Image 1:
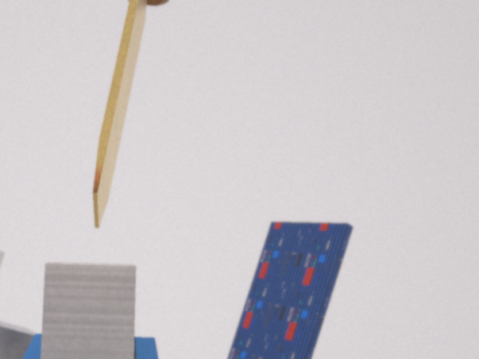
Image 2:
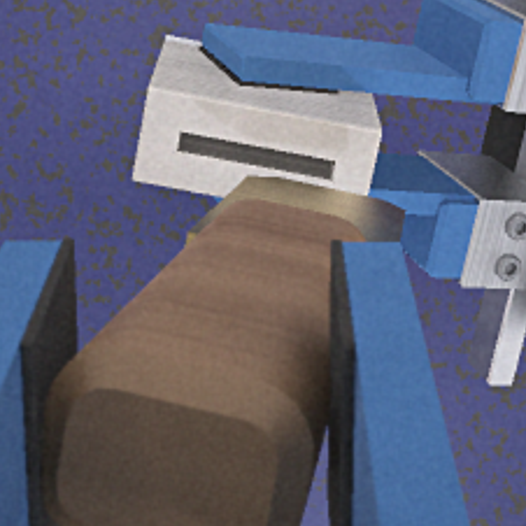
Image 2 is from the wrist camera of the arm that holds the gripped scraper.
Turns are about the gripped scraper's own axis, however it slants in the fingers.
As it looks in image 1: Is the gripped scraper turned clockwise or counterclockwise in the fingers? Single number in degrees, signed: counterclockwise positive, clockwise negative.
11.1
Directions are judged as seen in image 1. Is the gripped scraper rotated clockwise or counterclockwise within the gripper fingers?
counterclockwise
